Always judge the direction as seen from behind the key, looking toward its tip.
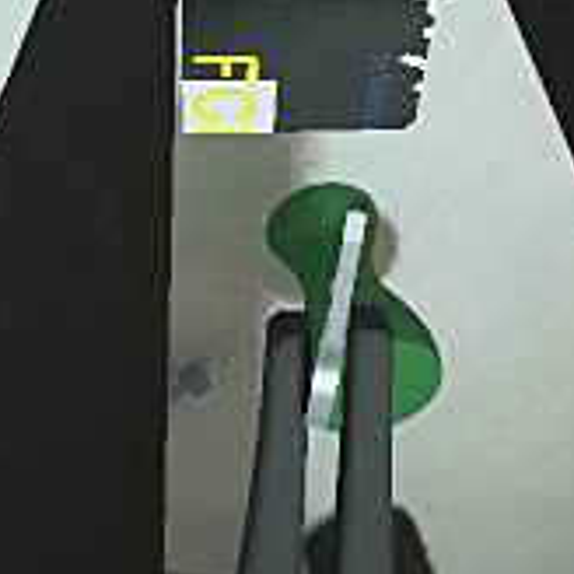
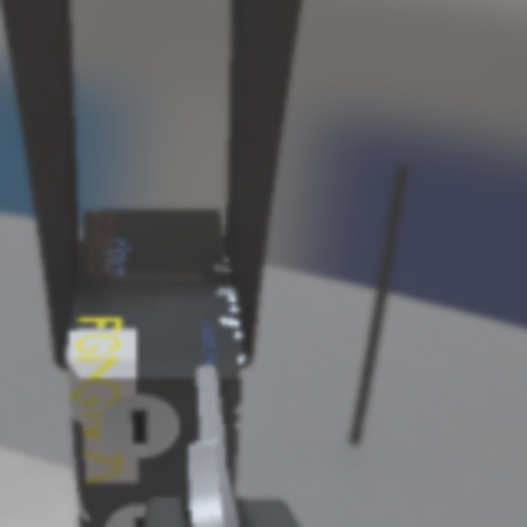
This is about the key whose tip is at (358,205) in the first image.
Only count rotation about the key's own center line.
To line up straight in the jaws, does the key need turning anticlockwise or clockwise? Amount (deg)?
clockwise, 15.0°

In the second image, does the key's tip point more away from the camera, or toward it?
away
